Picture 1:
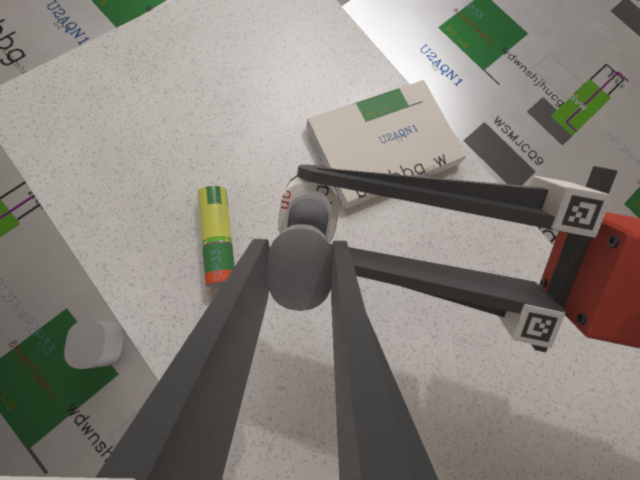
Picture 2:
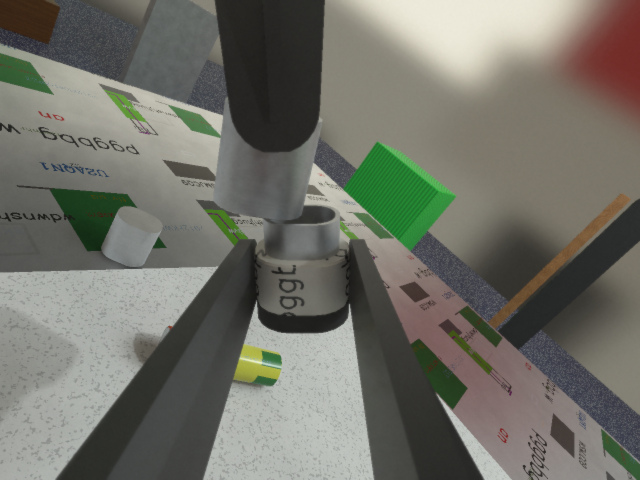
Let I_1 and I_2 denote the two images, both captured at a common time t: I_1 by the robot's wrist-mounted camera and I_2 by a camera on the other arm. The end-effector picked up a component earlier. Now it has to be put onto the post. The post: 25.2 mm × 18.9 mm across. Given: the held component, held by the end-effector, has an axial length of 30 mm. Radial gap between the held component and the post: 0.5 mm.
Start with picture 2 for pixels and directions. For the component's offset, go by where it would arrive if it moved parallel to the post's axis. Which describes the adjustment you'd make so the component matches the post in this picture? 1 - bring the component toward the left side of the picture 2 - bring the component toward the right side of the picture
2

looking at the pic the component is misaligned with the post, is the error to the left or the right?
to the left

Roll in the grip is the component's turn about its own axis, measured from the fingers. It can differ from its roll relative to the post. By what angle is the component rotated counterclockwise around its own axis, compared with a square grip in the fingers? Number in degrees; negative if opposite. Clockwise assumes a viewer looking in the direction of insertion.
0

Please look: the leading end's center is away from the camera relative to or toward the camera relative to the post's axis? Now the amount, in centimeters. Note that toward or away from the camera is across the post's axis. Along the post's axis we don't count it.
Away, 0.2 cm

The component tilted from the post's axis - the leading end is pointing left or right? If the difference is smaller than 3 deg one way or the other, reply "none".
Left

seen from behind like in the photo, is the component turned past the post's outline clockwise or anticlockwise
anticlockwise
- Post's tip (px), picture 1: (307, 224)
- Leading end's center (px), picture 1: (301, 258)
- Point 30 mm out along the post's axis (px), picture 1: (304, 248)
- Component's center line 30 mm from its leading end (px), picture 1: (300, 269)
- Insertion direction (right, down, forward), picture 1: [0.00, -0.31, 0.95]
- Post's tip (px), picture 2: (301, 214)
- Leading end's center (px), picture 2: (258, 204)
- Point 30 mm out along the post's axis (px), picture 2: (299, 119)
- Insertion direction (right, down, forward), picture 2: [0.00, 0.91, 0.42]
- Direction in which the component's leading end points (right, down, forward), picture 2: [-0.22, 0.89, 0.41]
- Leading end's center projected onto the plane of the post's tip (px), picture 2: (259, 214)
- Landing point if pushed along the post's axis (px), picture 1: (301, 255)

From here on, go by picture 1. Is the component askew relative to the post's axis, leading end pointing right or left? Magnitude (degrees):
0 deg
